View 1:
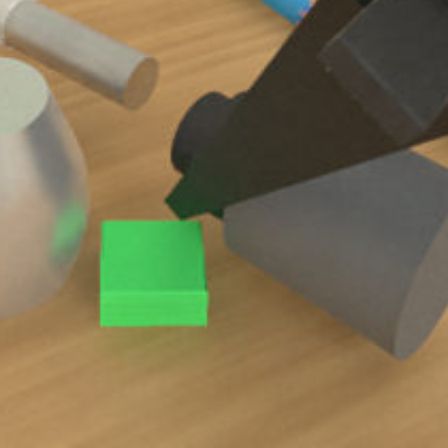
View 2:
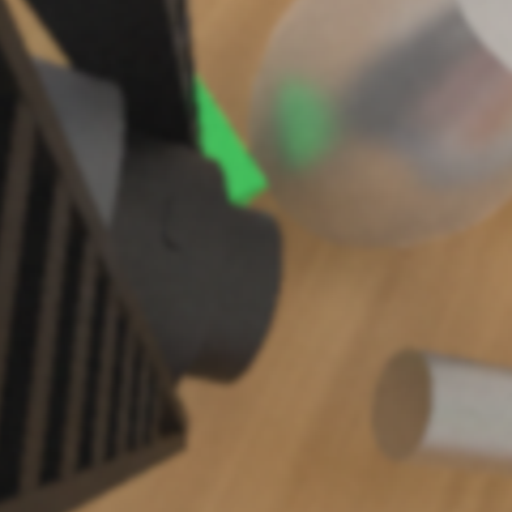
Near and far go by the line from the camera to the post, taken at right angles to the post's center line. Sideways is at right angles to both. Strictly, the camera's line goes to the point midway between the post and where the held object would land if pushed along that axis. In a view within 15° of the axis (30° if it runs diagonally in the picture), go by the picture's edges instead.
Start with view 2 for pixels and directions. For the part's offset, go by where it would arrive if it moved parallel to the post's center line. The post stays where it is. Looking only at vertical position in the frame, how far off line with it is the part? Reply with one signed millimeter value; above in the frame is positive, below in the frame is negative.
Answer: +10.7 mm
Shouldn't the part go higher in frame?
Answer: No
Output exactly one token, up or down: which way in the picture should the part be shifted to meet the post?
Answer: down
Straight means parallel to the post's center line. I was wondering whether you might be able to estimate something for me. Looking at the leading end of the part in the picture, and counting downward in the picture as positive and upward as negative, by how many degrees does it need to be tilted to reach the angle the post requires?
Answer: -3°
